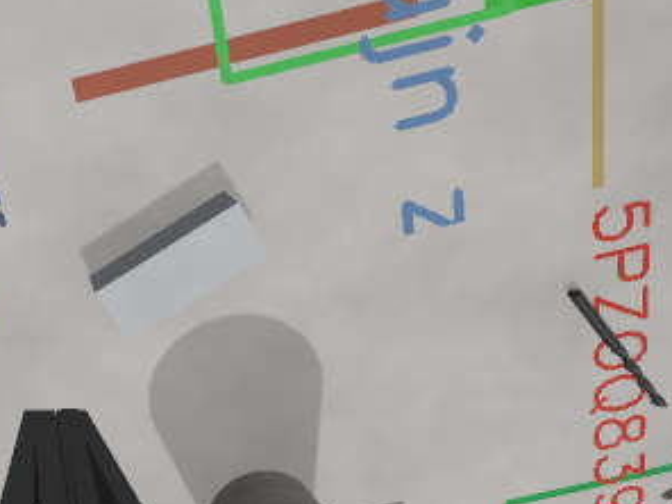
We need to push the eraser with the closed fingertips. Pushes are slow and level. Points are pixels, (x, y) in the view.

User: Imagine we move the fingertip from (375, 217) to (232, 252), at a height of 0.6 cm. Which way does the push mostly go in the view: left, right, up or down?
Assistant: left

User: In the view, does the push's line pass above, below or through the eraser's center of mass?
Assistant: Through it

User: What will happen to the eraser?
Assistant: It slides along with almost no turn.
